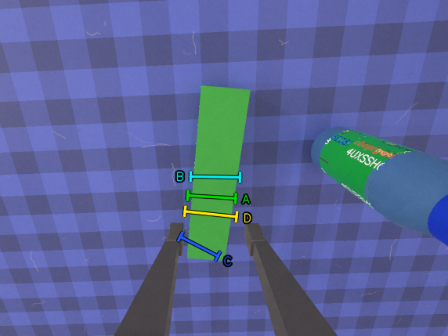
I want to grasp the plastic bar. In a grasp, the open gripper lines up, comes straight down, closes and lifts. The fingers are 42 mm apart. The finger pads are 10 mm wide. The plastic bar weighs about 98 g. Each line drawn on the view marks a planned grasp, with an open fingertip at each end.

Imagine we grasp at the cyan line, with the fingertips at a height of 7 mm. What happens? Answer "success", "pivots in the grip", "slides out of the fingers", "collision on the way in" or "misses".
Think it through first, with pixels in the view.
Open fingertips: (190, 176) and (240, 177)
Way in: clear.
The fingers overlap it by 15 mm from their tips.
Width at the pads: 34 mm
Once gripped, the pads press on it head-on.
Weight: about 98 g
Center of mass: (213, 179), 1 mm horizontally from the middle of where it's gripped
The pads can hold that.
Answer: success
